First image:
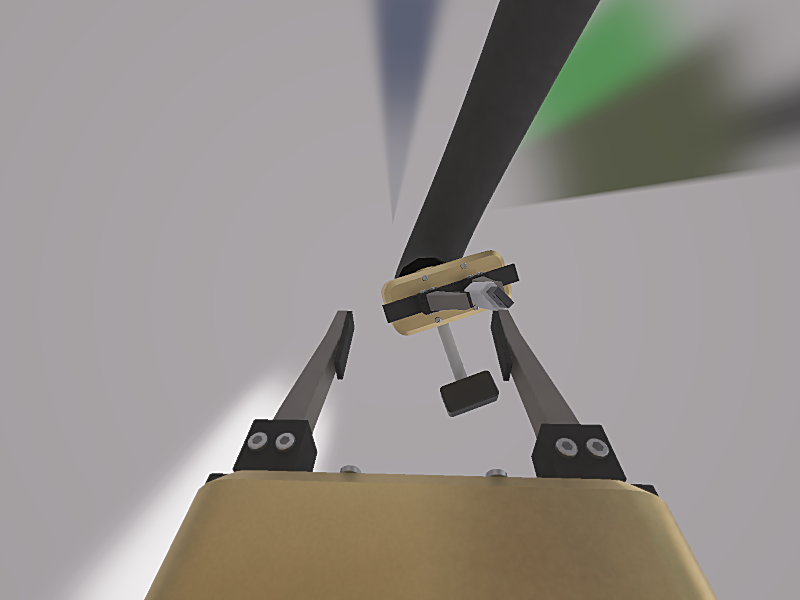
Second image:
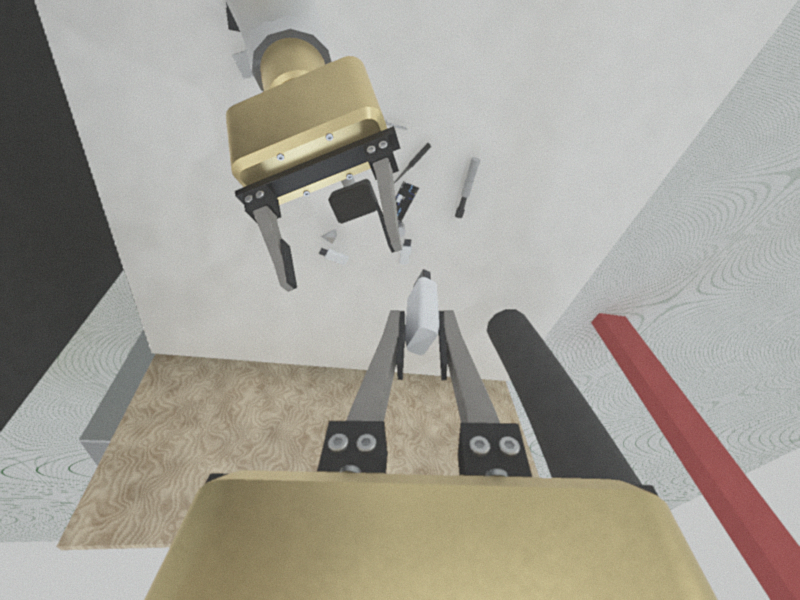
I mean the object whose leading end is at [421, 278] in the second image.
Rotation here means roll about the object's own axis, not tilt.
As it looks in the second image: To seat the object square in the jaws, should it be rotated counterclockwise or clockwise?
counterclockwise
